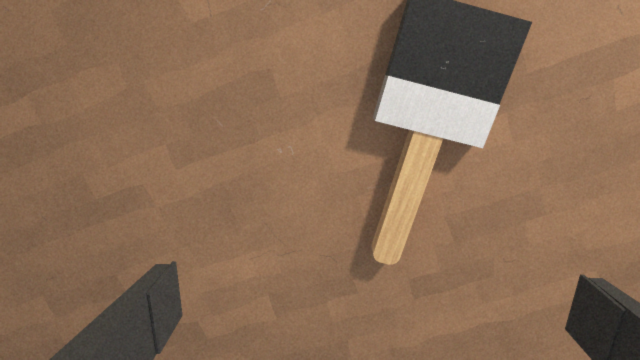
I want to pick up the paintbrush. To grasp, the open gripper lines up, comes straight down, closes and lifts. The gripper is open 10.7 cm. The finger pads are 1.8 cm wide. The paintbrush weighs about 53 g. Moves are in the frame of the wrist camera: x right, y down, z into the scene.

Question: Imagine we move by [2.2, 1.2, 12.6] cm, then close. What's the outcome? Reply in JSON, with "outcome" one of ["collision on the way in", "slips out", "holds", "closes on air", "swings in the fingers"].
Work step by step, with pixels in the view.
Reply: Open fingertips: [292, 247] and [464, 253]
Their height above the table: 2.3 cm
Way in: clear.
Between the pads: nothing. They close 1.1 cm short of it.
Answer: {"outcome": "closes on air"}
